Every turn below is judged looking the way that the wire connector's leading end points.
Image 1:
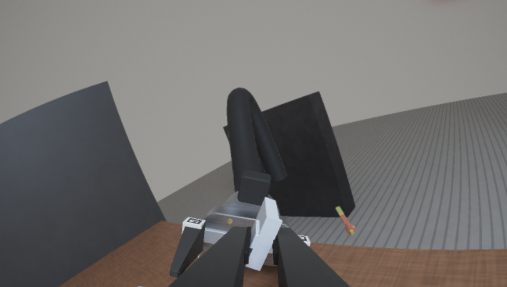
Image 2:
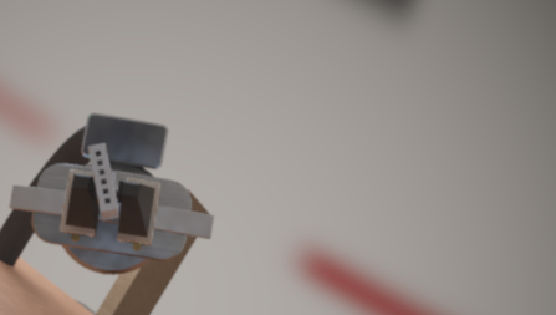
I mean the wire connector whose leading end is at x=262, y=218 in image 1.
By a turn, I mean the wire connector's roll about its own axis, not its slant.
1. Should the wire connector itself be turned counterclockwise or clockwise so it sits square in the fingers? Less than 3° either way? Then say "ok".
Counterclockwise
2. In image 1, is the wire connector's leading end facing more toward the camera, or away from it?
Away
